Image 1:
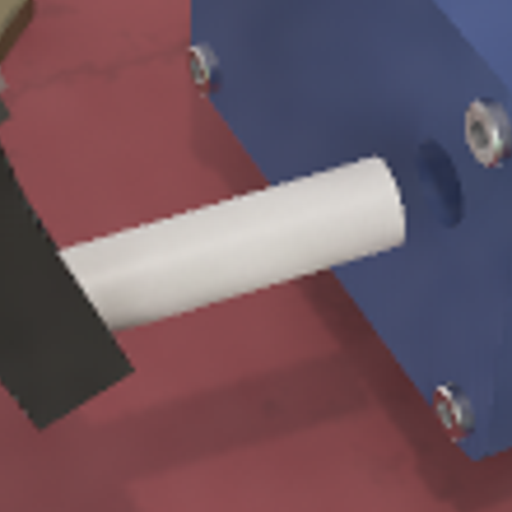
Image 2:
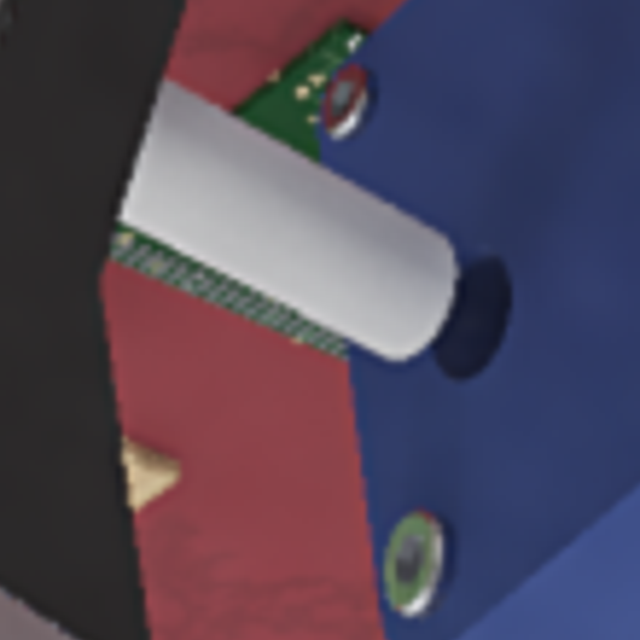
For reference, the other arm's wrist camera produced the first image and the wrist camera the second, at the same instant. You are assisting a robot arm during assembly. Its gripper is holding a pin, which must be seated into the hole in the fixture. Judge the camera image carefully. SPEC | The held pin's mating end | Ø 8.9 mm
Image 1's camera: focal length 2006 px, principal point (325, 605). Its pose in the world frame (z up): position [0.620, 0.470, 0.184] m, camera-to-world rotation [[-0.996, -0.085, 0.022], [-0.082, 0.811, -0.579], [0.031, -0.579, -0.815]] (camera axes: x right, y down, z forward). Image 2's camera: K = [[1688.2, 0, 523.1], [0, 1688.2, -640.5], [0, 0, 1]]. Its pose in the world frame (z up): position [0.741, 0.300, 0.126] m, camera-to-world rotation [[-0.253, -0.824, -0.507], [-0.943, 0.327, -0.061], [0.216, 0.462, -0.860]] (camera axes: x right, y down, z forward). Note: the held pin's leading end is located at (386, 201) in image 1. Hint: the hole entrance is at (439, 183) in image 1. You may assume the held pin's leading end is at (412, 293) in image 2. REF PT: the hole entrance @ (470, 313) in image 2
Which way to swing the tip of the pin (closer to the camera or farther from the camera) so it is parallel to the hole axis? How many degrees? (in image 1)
farther, 6 deg

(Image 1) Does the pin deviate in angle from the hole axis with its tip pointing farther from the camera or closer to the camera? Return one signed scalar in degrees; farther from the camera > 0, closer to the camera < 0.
-6

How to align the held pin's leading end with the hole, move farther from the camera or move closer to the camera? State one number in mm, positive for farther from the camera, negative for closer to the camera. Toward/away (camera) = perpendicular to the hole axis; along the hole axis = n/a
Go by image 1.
0
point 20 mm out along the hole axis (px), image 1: (258, 246)
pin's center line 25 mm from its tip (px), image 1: (145, 274)
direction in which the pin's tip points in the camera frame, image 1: [0.93, -0.32, 0.20]
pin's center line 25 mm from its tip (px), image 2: (159, 157)
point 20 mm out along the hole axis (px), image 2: (263, 239)
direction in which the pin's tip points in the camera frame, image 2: [0.66, 0.61, 0.43]
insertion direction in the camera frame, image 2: [0.72, 0.52, 0.46]
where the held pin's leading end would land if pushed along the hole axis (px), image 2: (470, 314)
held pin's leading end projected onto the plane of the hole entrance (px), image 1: (439, 182)
